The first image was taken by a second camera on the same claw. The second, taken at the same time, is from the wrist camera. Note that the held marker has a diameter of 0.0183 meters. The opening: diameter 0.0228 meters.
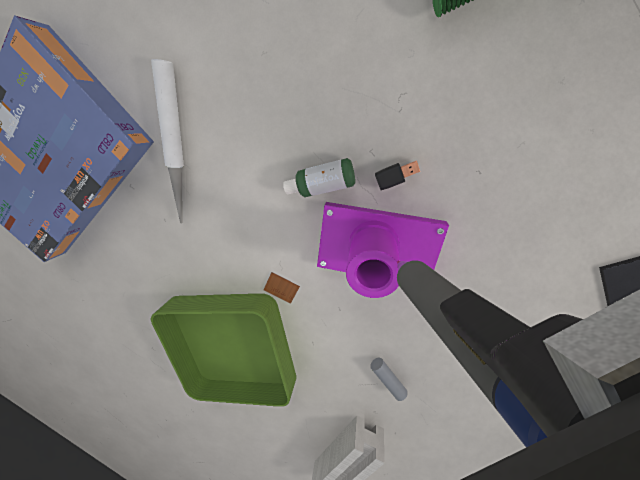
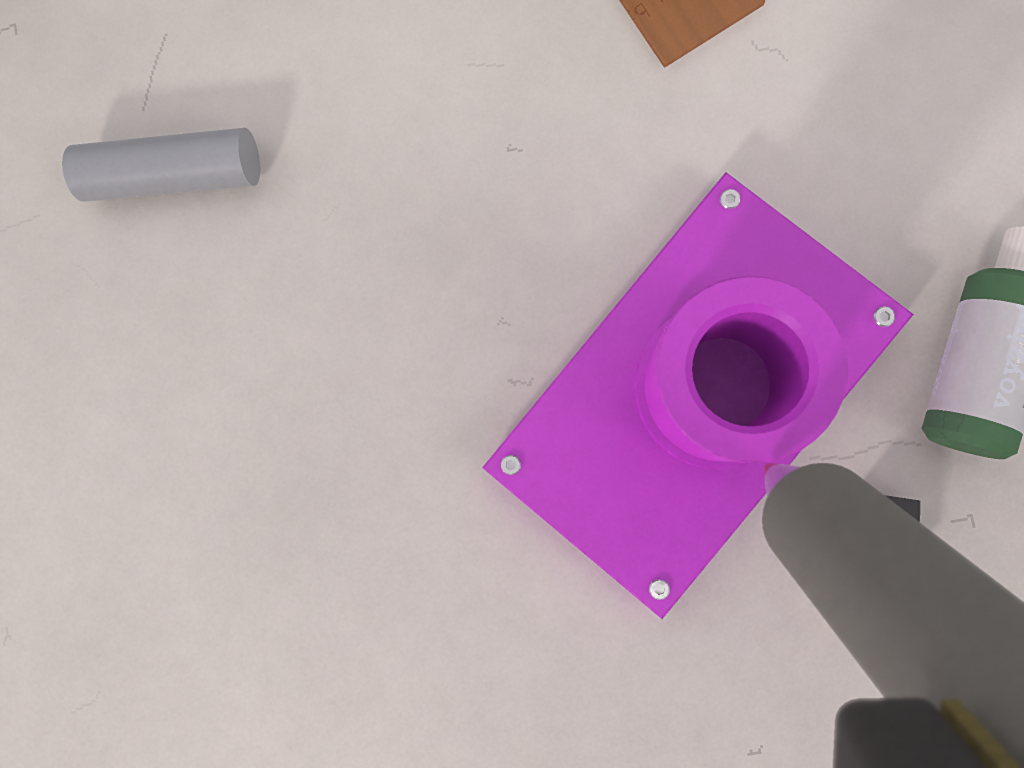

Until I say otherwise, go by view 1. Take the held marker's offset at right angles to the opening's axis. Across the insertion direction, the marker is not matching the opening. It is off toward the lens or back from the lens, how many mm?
Toward the lens, 10.2 mm.

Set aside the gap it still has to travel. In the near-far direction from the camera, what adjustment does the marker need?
Move it farther from the camera.

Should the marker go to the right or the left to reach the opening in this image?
The left

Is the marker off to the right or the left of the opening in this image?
The right

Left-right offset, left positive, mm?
-16.6 mm

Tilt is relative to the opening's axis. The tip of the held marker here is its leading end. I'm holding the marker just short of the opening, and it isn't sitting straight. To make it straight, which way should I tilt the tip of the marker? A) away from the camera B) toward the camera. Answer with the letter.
B

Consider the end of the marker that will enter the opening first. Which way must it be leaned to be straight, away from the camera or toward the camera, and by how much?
Toward the camera, 11°

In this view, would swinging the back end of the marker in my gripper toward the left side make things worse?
No
